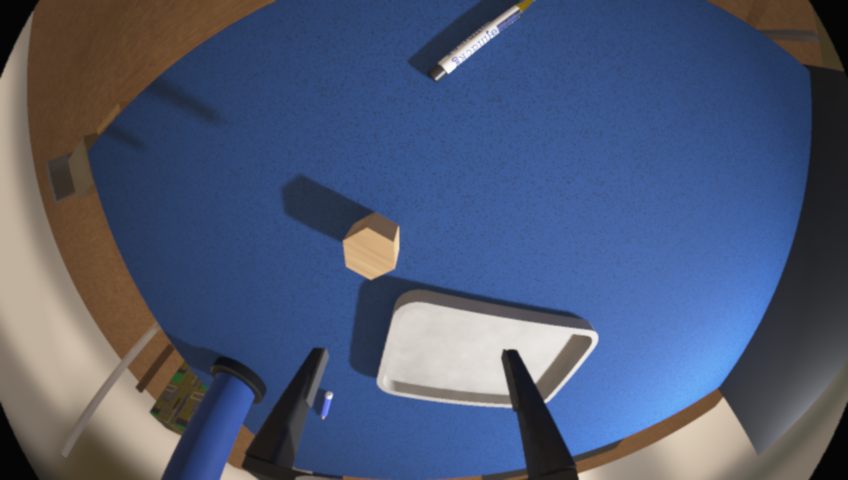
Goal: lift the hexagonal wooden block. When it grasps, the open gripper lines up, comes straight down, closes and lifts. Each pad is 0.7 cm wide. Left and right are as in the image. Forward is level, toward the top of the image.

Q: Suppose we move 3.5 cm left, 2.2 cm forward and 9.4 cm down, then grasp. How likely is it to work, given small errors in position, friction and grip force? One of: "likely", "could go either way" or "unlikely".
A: likely
